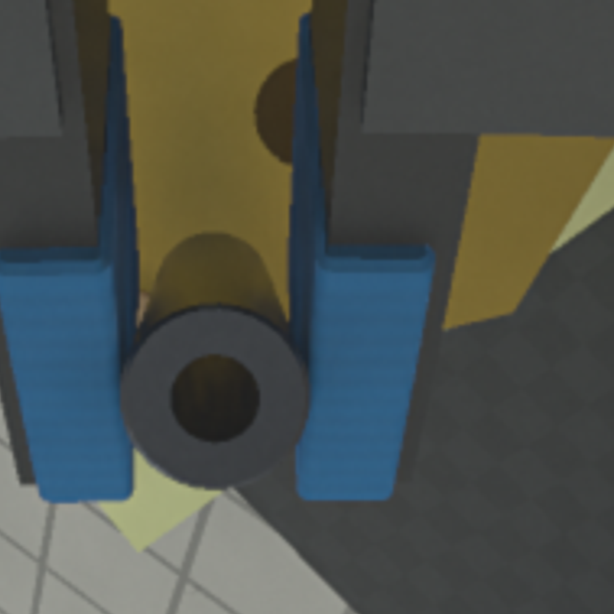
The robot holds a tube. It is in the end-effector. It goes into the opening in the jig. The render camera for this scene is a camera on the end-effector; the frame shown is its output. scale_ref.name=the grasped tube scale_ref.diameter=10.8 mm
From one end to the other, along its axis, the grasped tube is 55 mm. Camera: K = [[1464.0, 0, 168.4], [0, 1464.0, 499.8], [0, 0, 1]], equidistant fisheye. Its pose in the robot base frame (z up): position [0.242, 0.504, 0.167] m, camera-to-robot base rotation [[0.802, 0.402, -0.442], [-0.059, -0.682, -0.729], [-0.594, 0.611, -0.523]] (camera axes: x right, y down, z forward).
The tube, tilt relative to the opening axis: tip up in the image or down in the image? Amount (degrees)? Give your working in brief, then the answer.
Tip at (213, 289)
50 mm back along its center line: (214, 383)
If it were straight, that would be at (214, 403)
The difference has a component of 20.1 px up in the image
At about 16.45 px/mm, that's 20.1 / 16.45 = 1.2 mm
Its back end leans asin(1.2 / 50) = 1° that way, so its tip points down in the image
So: down, 1 deg
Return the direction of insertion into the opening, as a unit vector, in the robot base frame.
[-0.51, -0.51, -0.69]
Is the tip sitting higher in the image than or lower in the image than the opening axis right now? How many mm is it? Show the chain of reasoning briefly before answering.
Tip at (213, 289), opening at (312, 113)
Gap along the axis ≈ 6.4 mm
Pushed straight in, it lands at (213, 280)
Its miss has a component of 168.1 px down in the image
Scale that way ≈ 10.28 px/mm
Offset = 168.1 / 10.28 = 16.4 mm
So: lower, 16.4 mm
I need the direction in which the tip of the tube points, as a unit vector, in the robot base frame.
[-0.51, -0.53, -0.68]
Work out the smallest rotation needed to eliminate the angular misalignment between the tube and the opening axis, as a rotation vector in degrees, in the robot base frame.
[1, 0, -1]
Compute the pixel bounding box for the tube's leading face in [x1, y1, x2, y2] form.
[155, 231, 271, 346]
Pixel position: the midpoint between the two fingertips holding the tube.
(214, 375)
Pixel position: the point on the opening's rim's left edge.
(254, 112)
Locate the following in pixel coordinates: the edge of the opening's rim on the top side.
(313, 55)
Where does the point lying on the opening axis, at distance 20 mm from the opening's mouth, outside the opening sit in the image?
(329, 117)
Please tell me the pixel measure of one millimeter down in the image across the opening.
10.3
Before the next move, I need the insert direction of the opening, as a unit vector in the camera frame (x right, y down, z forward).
[0.03, -0.28, 0.96]
